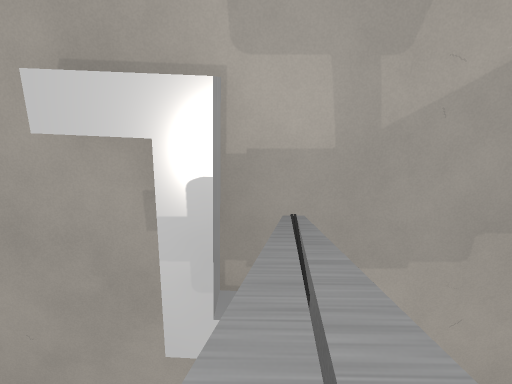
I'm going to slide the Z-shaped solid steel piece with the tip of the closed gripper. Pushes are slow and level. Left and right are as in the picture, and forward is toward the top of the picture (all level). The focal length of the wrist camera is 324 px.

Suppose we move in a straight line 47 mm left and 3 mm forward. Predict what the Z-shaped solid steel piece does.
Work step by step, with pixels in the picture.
The push goes from (292, 235) to (160, 226).
In the picture, it goes mostly left.
The center of mass is at (191, 226).
The push's line passes through the center of mass.
Pushing left, through the center of mass, slides it with almost no turn.
Answer: It slides along with almost no turn.

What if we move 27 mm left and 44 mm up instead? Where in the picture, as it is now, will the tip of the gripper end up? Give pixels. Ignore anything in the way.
(190, 319)

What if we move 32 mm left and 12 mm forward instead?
(200, 203)

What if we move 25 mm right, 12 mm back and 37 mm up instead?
(399, 341)

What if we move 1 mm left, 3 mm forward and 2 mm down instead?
(289, 225)
